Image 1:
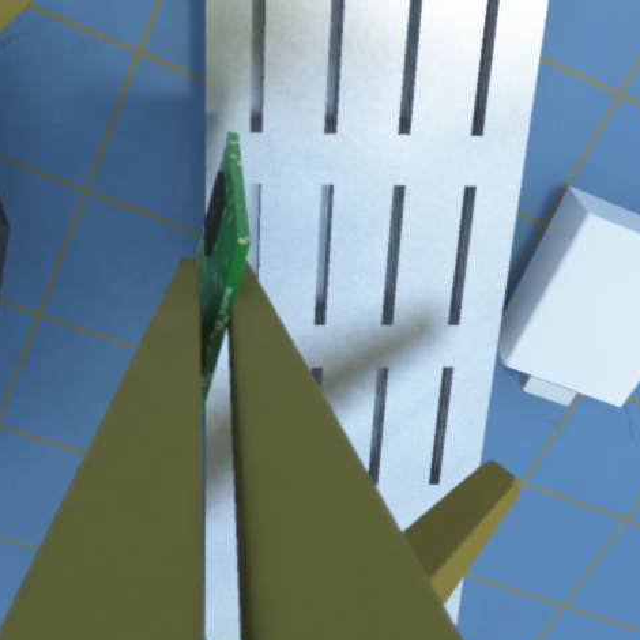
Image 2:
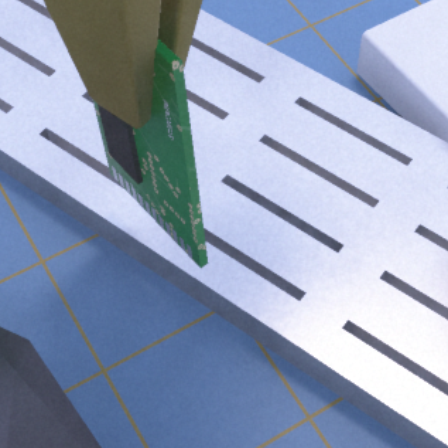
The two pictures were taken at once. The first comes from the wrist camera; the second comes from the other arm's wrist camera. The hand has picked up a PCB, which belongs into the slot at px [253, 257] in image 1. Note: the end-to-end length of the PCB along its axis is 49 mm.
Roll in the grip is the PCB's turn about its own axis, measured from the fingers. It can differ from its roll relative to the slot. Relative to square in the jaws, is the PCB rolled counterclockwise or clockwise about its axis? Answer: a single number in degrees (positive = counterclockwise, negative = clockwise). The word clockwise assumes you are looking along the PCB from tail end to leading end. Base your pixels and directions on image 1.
-14

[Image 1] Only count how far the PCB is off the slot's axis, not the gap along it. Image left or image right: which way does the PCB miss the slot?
Image left

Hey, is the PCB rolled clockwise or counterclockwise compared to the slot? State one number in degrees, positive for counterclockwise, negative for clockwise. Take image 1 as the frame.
-14

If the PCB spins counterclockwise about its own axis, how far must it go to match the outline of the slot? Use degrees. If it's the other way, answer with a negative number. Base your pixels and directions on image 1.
14

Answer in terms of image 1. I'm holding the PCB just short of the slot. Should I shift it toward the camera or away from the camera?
I should shift it away from the camera.

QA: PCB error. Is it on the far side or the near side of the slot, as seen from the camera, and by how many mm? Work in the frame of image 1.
Near side, 14 mm
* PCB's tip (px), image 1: x=212, y=210
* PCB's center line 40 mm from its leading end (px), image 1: x=216, y=310
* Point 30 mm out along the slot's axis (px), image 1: x=261, y=337
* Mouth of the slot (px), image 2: x=241, y=258
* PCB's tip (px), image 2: x=157, y=217
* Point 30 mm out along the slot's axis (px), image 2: x=241, y=159
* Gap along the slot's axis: 11 mm
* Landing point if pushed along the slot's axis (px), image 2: x=161, y=249
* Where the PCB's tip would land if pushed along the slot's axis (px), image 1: x=211, y=187

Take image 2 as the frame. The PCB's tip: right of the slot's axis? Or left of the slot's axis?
Left

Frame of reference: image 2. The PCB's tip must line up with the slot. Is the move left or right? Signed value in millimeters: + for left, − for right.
-15
